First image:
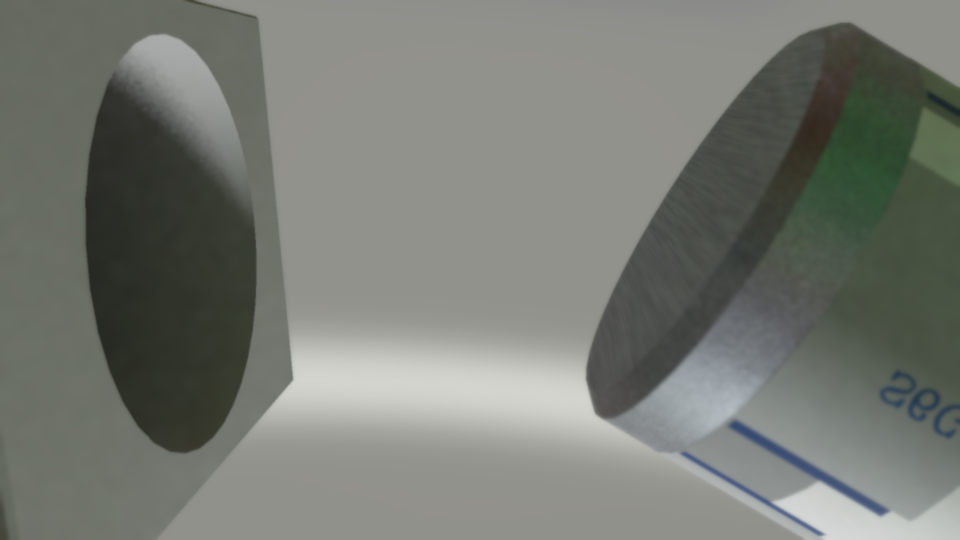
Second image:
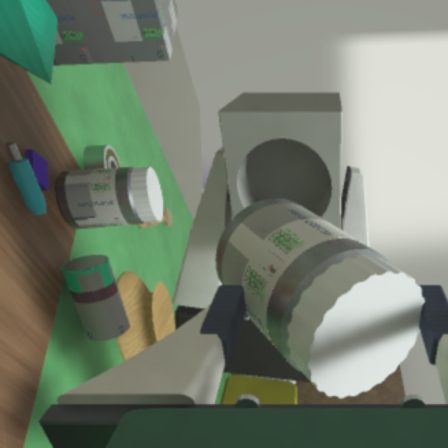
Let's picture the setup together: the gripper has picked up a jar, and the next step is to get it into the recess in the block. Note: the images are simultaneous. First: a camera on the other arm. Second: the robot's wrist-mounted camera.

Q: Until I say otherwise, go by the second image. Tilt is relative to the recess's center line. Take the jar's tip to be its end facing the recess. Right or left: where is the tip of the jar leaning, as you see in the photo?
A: left
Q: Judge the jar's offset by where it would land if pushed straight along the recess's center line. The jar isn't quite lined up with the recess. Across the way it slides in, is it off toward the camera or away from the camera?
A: away
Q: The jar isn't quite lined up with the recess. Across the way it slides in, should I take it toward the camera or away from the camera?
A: toward
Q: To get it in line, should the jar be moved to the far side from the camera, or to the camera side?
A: To the camera side, 8.8 mm.
